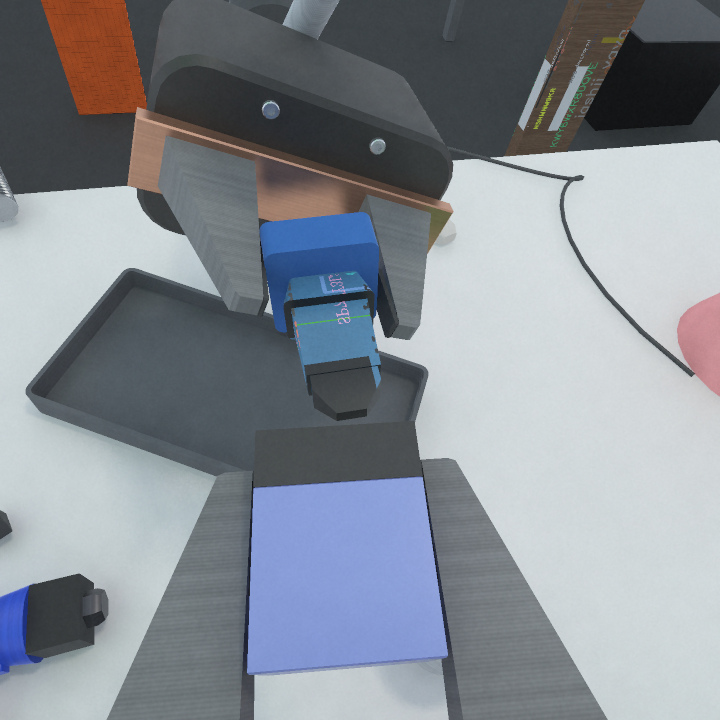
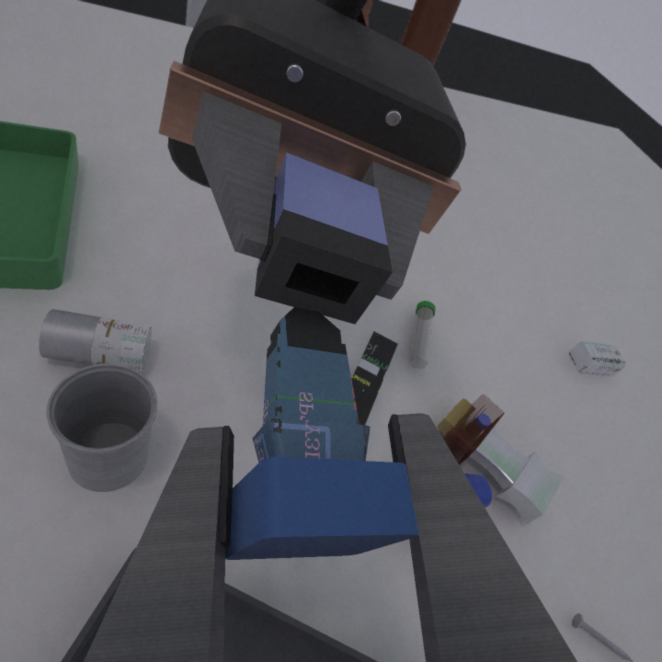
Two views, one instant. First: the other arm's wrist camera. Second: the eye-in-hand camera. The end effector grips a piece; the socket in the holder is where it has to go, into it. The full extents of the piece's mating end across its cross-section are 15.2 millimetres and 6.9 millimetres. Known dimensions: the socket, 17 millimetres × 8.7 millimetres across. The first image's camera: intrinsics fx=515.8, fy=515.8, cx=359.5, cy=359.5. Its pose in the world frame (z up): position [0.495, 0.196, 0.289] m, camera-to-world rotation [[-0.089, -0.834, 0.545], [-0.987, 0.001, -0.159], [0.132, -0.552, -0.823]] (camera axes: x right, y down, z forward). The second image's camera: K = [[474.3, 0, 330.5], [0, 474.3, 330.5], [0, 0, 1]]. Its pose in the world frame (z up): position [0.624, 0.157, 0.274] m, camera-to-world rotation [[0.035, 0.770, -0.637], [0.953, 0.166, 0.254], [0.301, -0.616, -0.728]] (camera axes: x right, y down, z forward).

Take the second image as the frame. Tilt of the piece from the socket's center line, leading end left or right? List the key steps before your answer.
Leading end at (304, 312)
50 mm back along its center line: (316, 531)
If it were straight, that would be at (303, 519)
The difference has a component of 13.0 px right
At about 5.46 px/mm, that's 13.0 / 5.46 = 2.4 mm
Its rear end leans asin(2.4 / 50) = 3° that way, so its leading end points left
Answer: Left

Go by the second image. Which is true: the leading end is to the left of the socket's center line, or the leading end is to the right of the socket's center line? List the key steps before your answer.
Leading end at (304, 312), socket at (322, 284)
Gap along the axis ≈ 8.5 mm
Pushed straight in, it lands at (304, 288)
Its miss has a component of 17.6 px left
Scale that way ≈ 3.91 px/mm
Offset = 17.6 / 3.91 = 4.5 mm
Answer: Left

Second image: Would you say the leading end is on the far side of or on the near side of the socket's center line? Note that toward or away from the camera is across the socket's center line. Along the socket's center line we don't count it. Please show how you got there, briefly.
The second image: leading end at (304, 312), socket at (322, 284)
The first image: leading end at (351, 414), socket at (336, 447)
Let g be the gap along the axis, d the offset away from the second image's camera, and s the offset to the right in the second image
s ≈ -4.5 mm
In the second image it looks 6.7 mm out along the axis: 0.68 g + 0.73 d + 0.02 s = 6.7
In the first image it looks 6.7 mm out along the axis: 0.93 g - 0.35 d + 0.15 s = 6.7
Solving: g = 8.5 mm, d = 1.4 mm
Answer: Far side

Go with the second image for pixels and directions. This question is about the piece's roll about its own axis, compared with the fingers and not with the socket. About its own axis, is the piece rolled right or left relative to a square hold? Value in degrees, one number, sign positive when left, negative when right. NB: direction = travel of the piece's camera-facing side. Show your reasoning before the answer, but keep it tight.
Across its leading end, its midline runs from (291, 310) to (316, 314)
Square in the fingers, that would run from (290, 313) to (317, 311)
So it's rolled about 23° right
Answer: -23

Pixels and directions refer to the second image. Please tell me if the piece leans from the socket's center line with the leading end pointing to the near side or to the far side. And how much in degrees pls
Near side, 10 degrees

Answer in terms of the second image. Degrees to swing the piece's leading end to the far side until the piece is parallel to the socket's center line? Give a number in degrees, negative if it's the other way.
10
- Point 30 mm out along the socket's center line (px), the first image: (330, 326)
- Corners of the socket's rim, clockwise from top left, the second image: (297, 262), (359, 282), (344, 304), (284, 286)
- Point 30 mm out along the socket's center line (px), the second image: (325, 381)
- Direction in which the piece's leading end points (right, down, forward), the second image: [-0.08, -0.86, 0.51]
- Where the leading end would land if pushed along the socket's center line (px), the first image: (354, 452)
